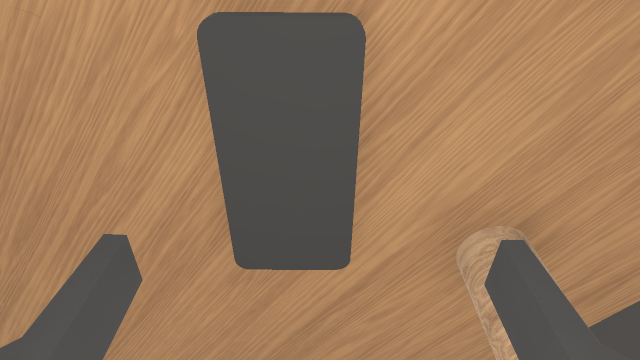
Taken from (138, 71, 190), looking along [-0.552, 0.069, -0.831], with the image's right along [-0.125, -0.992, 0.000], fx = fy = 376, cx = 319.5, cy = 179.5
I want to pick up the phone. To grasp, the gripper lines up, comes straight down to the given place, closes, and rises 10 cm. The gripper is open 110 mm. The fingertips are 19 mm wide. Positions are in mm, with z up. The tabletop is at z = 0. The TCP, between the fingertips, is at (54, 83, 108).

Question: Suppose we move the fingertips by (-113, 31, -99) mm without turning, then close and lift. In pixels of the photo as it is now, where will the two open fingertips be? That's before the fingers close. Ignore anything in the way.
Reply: (214, 273) and (372, 275)

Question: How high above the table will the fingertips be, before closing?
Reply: 8 mm

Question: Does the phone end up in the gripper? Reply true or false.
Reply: false

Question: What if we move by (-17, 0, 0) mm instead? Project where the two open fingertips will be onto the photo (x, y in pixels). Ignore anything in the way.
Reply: (155, 293) and (485, 297)

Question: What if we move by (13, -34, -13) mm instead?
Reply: (242, 188) and (592, 193)

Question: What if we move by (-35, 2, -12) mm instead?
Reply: (179, 301) and (464, 304)
